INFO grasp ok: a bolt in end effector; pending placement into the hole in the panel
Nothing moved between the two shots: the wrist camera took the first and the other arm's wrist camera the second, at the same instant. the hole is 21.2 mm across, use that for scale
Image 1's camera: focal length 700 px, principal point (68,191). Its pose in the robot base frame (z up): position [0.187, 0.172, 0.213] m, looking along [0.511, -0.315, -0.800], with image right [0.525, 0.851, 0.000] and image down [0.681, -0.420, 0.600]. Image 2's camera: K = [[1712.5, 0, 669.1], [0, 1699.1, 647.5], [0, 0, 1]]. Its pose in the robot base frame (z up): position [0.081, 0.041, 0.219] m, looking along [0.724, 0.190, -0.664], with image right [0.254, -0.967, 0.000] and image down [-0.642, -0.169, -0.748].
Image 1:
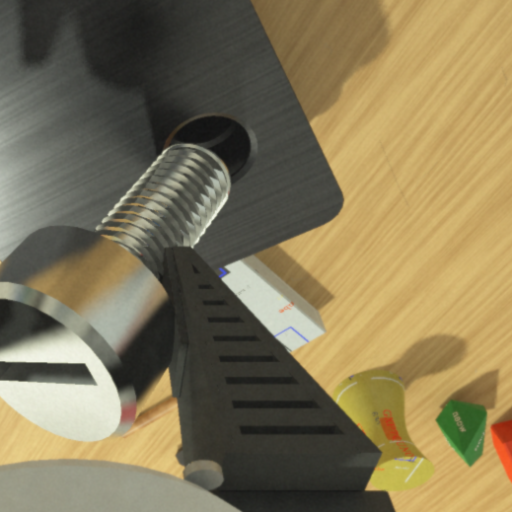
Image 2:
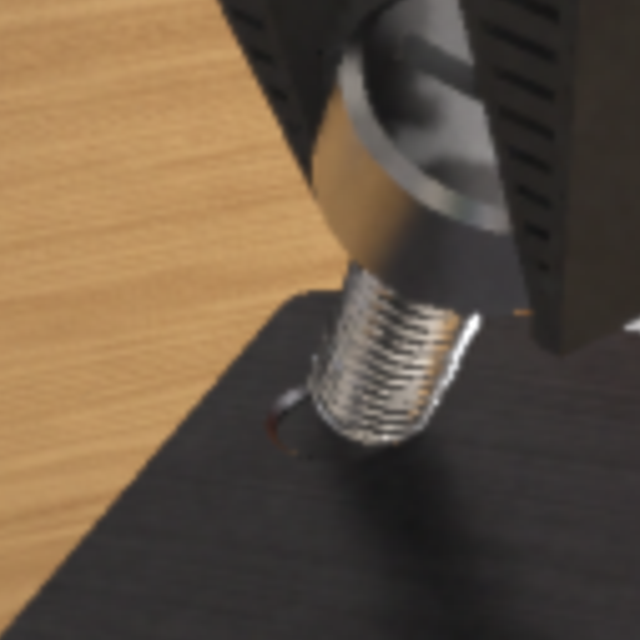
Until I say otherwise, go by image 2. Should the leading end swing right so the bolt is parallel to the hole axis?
Yes
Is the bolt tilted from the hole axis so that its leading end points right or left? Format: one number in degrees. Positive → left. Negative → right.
16
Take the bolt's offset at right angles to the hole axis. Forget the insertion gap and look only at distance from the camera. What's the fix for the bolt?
Move it away from the camera.
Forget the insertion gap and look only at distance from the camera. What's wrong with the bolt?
Too close to the camera.
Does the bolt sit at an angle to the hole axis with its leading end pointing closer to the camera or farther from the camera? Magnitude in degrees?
Farther, 27°
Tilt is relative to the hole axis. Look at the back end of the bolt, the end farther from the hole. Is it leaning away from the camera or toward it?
Toward it
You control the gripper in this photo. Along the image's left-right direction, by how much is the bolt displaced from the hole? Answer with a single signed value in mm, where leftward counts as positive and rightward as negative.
-5.0 mm
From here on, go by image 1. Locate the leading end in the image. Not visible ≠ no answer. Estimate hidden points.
(195,175)
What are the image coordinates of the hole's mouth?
(209,153)
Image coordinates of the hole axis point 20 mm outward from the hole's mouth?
(223,201)
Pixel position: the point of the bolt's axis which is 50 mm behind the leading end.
(96,299)
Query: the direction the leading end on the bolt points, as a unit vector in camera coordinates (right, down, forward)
[0.52, -0.52, 0.68]
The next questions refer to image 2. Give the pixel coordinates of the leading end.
(370,394)
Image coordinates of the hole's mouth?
(341,417)
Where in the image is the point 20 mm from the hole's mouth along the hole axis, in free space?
(324,308)
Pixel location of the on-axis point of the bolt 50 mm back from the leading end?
(452,201)
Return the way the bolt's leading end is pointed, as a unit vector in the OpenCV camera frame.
[-0.37, 0.39, 0.84]
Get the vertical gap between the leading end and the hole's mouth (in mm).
4.9 mm
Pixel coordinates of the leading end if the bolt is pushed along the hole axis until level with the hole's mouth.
(373,419)
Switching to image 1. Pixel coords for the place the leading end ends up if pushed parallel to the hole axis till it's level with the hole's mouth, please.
(192,164)
